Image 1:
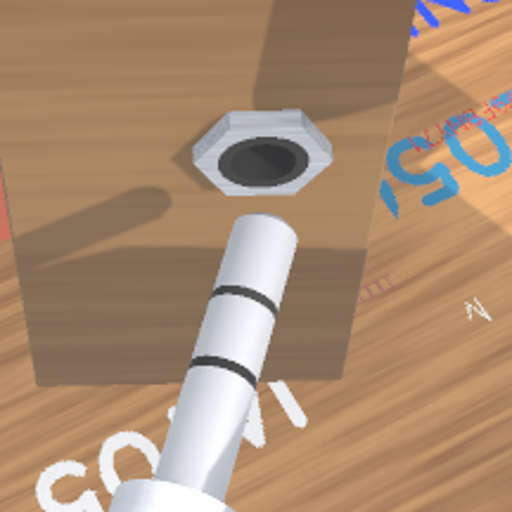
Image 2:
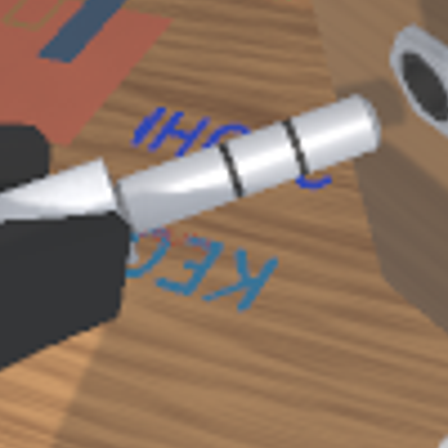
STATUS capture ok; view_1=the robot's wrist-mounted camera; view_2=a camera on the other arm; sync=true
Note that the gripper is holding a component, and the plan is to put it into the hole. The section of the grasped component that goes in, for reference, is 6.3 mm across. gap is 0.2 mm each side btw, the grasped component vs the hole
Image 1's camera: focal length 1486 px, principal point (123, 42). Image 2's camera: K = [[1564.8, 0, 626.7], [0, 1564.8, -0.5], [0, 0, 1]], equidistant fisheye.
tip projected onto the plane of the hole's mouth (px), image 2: (425, 86)
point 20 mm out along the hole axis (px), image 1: (278, 343)
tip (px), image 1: (267, 225)
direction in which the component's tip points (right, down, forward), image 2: [0.90, -0.32, 0.31]
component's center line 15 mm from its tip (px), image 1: (227, 359)
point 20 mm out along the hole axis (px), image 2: (283, 178)
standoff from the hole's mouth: 7.3 mm
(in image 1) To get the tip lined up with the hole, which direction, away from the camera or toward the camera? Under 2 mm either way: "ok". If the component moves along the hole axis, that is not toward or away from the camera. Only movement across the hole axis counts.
ok
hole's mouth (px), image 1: (263, 162)
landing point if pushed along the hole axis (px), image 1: (262, 162)
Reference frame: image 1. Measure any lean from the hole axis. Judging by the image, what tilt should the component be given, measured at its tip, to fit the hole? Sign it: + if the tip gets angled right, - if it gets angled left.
-18°
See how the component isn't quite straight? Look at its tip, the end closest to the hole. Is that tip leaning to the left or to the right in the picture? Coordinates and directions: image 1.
Right
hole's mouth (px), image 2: (425, 86)
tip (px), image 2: (374, 119)
